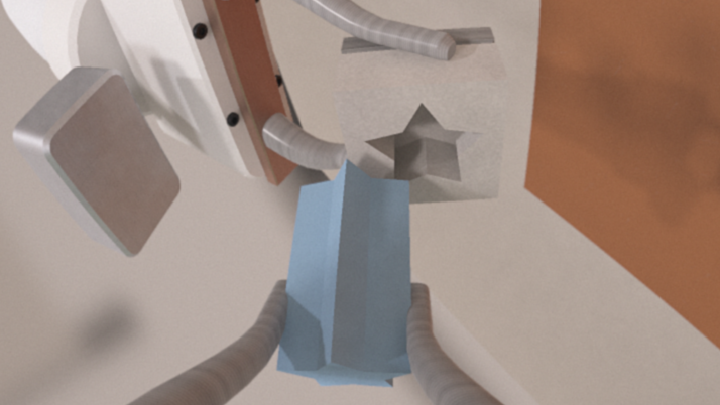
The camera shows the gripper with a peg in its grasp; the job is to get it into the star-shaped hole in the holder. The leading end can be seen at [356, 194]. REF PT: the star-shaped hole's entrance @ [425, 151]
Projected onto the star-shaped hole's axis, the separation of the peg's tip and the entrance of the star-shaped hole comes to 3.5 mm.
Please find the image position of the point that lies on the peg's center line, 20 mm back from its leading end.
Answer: [351, 271]
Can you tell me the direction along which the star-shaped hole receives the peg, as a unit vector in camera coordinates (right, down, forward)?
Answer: [0.01, -0.71, 0.70]
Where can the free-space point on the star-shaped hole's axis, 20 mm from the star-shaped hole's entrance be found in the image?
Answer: [429, 224]
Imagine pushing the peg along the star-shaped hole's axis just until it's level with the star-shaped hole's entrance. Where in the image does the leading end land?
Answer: [357, 183]
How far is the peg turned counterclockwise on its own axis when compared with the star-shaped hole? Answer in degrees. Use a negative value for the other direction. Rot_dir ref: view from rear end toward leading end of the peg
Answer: 0
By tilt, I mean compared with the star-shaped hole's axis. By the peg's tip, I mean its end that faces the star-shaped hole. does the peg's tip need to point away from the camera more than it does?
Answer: yes
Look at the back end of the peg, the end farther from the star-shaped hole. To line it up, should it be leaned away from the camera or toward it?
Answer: Toward it
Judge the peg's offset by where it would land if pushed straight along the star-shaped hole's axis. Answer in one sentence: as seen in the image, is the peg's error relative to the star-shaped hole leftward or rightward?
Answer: Its error is leftward.
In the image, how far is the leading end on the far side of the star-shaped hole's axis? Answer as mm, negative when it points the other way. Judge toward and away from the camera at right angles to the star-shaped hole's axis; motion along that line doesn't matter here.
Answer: 11
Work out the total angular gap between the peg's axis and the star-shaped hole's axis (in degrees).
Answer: 5
